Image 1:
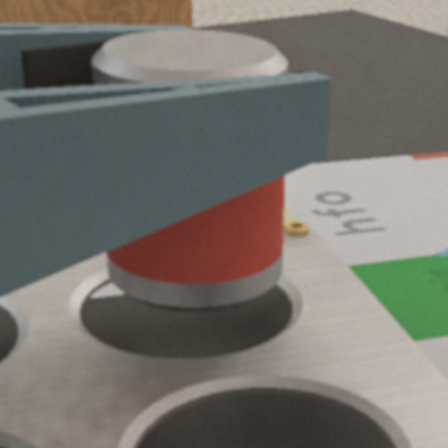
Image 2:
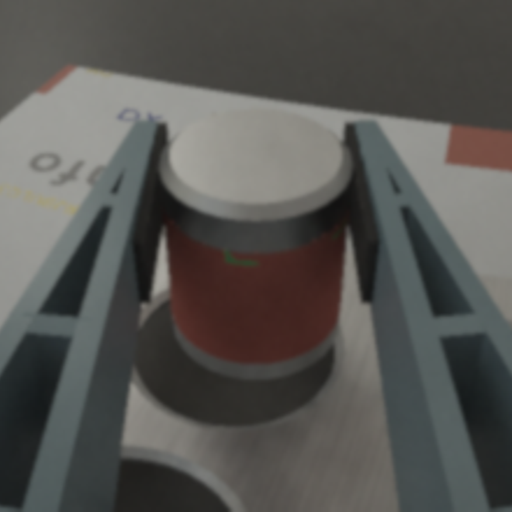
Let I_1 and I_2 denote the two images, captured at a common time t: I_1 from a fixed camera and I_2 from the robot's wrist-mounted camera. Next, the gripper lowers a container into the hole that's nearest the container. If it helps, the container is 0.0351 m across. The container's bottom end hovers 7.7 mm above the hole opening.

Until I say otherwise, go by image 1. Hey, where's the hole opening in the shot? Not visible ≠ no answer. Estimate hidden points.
(187, 300)

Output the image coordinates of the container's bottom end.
(196, 276)

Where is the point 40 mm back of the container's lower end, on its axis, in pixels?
(191, 78)

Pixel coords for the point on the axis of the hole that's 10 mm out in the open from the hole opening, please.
(186, 257)

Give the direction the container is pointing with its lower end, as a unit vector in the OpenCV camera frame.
[-0.04, 0.86, 0.50]

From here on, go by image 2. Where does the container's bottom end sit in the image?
(256, 323)

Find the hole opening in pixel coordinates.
(234, 344)

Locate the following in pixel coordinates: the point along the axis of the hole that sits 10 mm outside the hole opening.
(233, 313)

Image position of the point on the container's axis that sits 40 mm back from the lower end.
(255, 175)

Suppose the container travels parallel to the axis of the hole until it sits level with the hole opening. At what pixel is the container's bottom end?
(256, 346)

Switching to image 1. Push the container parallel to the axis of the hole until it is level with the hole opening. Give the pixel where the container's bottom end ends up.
(196, 310)

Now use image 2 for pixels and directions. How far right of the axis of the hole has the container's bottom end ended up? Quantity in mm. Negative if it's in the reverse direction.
4.8

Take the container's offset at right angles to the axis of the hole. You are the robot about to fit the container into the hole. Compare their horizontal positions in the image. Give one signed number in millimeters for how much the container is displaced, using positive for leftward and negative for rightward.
-4.8 mm

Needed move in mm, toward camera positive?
-0.9 mm
